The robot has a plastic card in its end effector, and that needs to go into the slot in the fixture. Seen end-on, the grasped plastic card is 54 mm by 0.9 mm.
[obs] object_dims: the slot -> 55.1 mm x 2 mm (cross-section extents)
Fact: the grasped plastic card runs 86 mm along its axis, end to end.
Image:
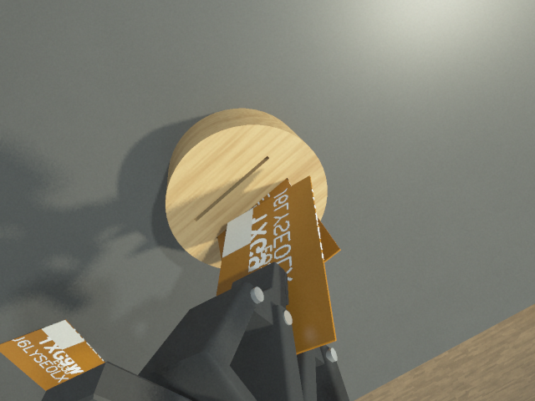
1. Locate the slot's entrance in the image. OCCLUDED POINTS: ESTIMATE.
(231, 189)
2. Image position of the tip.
(266, 200)
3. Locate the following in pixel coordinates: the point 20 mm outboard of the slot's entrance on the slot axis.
(236, 206)
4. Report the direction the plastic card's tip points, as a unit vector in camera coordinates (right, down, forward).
[0.01, -0.62, 0.78]
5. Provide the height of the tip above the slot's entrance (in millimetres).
16 mm
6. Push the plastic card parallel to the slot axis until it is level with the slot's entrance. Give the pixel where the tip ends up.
(260, 188)
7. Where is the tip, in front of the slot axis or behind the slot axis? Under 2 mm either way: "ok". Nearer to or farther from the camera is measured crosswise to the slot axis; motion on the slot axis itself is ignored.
behind
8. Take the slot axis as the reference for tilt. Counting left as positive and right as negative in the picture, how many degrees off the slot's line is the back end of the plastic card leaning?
15.9°
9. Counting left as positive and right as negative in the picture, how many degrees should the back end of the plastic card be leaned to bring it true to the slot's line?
-15.9°
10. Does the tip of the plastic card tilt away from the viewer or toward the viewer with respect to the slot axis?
toward
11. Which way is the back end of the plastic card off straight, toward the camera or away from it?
Away from the camera, by 6.3°.
